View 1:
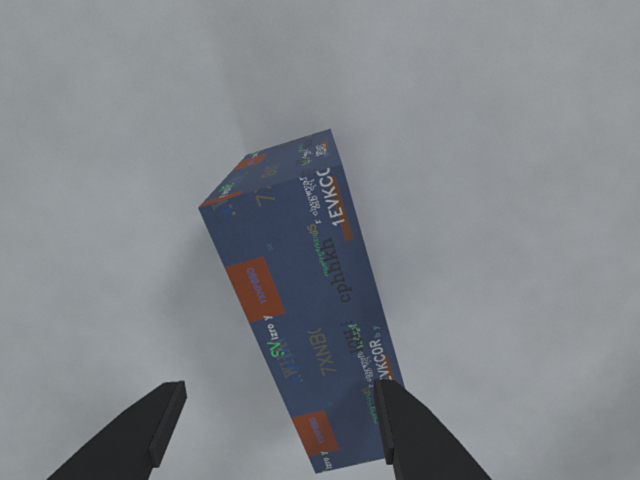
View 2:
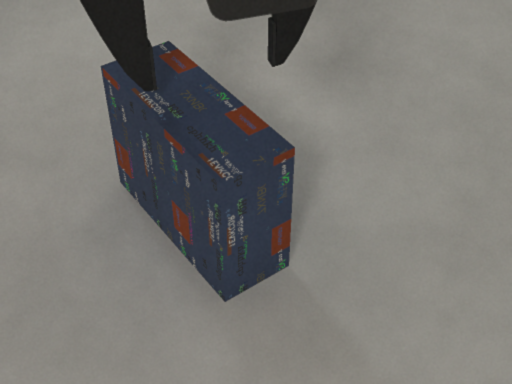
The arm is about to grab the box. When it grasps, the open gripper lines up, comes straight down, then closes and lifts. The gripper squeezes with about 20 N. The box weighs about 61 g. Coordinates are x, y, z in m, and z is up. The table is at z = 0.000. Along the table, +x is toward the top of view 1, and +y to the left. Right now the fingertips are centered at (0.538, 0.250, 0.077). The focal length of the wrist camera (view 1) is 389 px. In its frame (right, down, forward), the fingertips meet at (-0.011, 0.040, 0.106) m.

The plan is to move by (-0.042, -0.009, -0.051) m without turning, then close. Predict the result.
It slips out as the fingers close.
